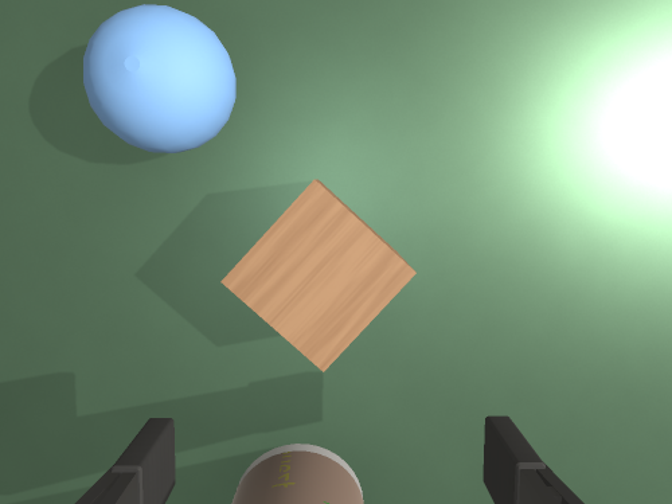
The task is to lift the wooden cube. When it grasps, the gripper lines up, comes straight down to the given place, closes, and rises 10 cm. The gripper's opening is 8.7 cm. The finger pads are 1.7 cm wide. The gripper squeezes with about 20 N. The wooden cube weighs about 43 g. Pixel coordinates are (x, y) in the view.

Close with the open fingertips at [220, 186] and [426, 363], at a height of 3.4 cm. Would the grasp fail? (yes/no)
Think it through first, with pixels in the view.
Way in: clear.
The fingers overlap it by 0.8 cm from their tips.
Width at the pads: 4.1 cm
Once gripped, the pads press on it head-on.
Weight: about 43 g
Center of mass: [320, 264], 0.0 cm horizontally from the middle of where it's gripped
The pads can hold that.
Answer: no
